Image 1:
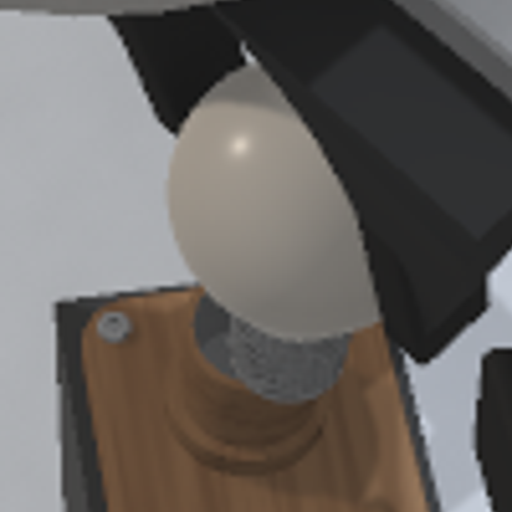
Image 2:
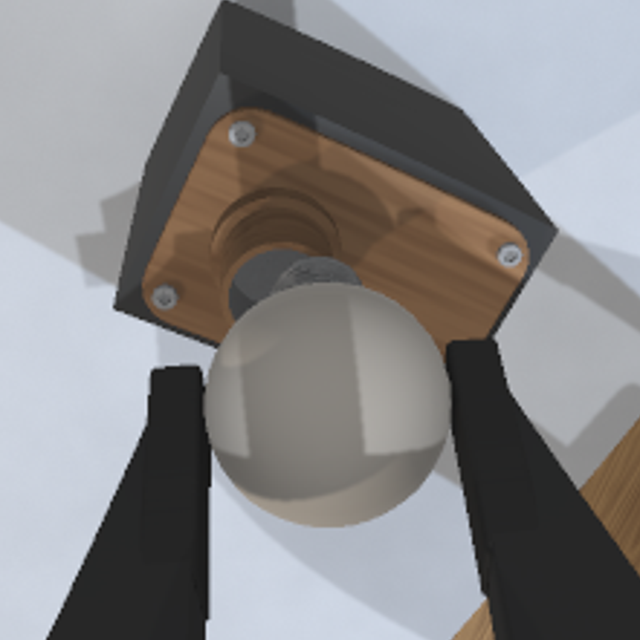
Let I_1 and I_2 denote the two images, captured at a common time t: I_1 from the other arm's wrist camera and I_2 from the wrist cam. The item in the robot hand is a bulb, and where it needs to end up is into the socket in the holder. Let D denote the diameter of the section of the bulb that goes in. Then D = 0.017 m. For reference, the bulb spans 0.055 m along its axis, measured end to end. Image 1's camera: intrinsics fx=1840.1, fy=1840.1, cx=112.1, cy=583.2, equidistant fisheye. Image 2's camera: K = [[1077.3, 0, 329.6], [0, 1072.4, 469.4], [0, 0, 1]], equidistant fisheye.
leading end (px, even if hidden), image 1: (287, 353)
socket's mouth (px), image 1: (258, 326)
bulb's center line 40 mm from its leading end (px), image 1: (312, 183)
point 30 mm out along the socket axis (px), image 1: (276, 211)
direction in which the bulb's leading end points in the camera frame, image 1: [0.01, 0.40, 0.91]
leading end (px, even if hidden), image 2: (318, 299)
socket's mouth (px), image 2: (281, 297)
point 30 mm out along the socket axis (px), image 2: (290, 379)
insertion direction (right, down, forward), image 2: [-0.09, -0.55, 0.83]
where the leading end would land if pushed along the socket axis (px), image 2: (317, 295)
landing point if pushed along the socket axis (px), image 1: (286, 358)

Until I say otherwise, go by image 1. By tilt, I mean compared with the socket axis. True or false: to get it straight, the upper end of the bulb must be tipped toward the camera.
True

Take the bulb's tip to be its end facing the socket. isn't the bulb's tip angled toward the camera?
yes

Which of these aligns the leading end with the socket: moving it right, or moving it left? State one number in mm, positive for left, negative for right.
4.7

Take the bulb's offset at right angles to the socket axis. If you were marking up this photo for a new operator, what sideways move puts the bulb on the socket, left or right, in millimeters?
Left, 4.7 mm

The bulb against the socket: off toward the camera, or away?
toward the camera

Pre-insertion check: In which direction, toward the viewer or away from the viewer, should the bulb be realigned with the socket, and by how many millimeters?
Away from the viewer, 4.3 mm

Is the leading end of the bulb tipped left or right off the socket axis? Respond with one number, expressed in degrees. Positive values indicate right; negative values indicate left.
1.2

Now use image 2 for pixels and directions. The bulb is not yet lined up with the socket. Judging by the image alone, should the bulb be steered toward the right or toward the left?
Toward the left

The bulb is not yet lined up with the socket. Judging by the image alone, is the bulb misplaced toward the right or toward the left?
Toward the right
